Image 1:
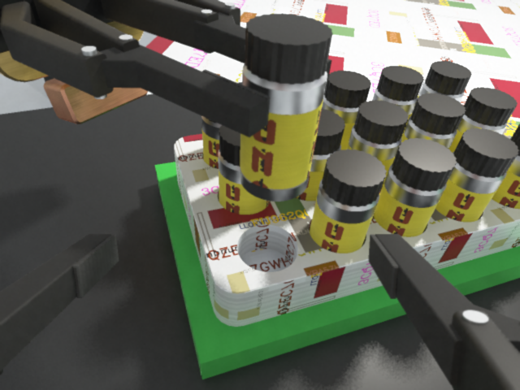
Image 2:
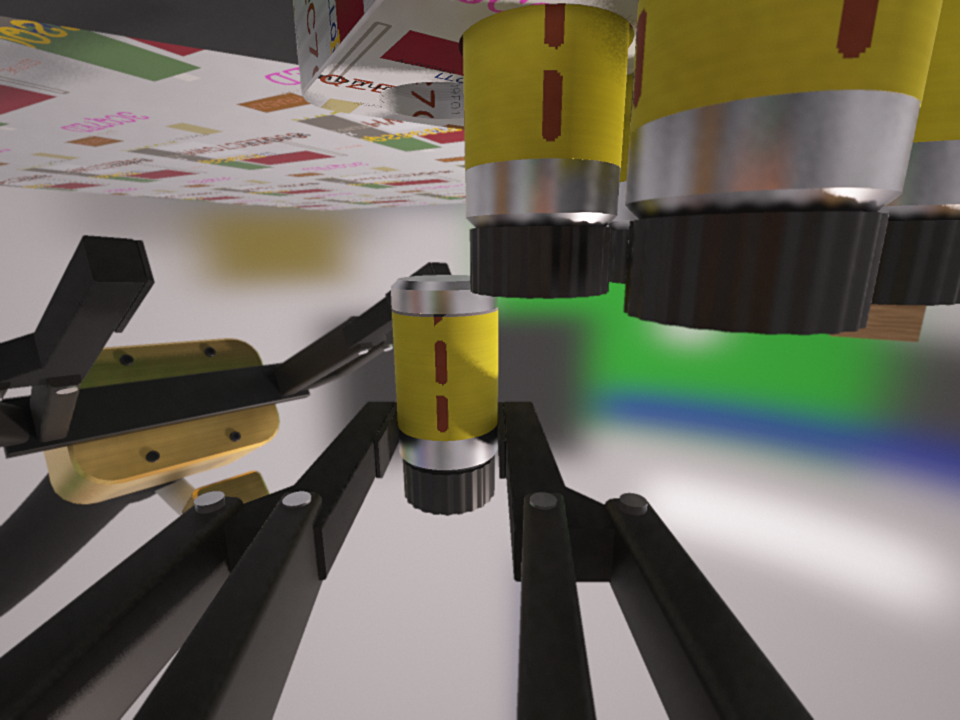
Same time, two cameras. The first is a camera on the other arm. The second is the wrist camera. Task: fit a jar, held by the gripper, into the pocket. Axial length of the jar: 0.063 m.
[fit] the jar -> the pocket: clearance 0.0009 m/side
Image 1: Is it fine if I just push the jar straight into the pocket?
Yes. It's lined up and straight, so push it straight in.
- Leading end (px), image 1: (273, 181)
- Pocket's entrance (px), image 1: (267, 247)
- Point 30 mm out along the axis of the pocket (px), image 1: (272, 203)
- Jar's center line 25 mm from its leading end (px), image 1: (278, 131)
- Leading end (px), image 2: (444, 278)
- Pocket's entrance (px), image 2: (440, 102)
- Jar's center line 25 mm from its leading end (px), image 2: (446, 368)
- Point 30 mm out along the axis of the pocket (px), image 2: (443, 229)
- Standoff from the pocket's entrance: 42.5 mm
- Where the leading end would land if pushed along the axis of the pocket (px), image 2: (440, 101)
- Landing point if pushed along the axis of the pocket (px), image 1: (266, 246)
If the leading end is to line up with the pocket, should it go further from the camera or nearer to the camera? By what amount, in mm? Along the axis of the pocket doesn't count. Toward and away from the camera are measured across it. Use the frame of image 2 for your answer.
0.7 mm further
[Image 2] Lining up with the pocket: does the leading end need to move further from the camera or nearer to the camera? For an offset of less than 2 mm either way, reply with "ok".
ok
